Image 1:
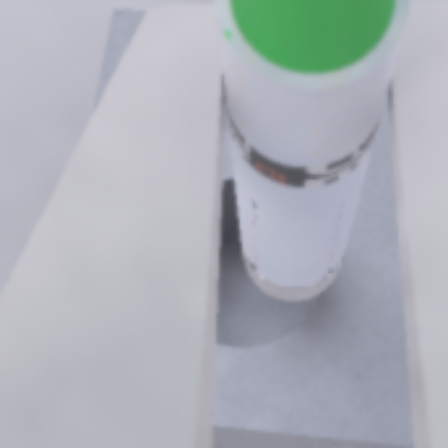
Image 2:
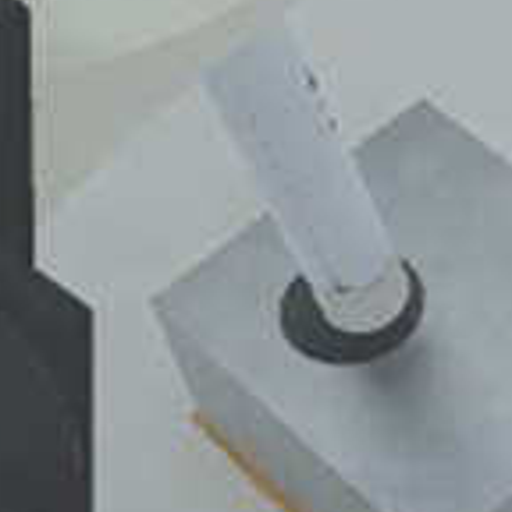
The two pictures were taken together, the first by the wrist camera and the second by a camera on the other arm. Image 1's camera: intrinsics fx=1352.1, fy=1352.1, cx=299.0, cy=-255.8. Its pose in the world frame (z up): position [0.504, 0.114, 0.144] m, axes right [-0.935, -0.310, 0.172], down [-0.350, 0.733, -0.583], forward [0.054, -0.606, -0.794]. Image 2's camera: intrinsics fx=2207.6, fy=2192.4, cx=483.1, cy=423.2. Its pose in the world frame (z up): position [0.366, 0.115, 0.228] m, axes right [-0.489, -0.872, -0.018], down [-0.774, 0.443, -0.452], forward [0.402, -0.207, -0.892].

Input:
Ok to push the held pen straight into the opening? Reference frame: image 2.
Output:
Not yet. Swing the held pen's back end 5.5° right and 5.3° away from the camera, pivoting on its leading end. Shift the held pen 5.2 mm away from the camera. Then slide it straight in.
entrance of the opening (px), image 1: [244, 259]
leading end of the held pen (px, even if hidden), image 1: [293, 248]
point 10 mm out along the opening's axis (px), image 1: [240, 230]
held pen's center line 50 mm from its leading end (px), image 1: [301, 134]
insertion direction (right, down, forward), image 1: [0.01, 0.61, 0.79]
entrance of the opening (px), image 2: [351, 305]
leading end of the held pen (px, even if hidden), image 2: [367, 297]
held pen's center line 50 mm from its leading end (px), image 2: [244, 50]
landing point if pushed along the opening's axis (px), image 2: [377, 331]
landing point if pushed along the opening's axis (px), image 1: [293, 267]
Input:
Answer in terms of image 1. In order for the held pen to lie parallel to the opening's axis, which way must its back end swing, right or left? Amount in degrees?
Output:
left, 0.8°
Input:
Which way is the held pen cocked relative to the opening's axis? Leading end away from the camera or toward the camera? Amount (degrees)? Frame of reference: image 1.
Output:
away, 7.6°
